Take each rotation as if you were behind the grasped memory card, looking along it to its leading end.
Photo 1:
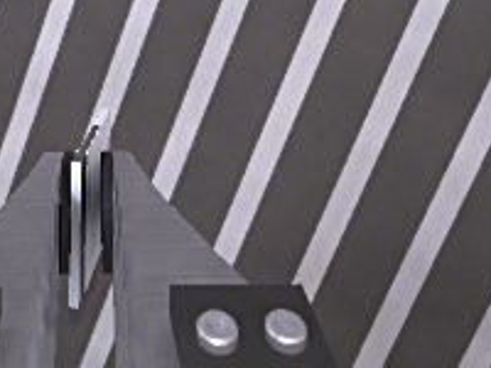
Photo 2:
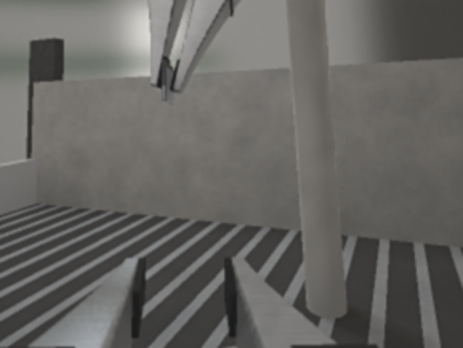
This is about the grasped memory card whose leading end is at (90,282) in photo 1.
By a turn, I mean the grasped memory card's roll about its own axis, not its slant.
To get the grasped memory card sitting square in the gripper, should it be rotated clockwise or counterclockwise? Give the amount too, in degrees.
counterclockwise, 15°
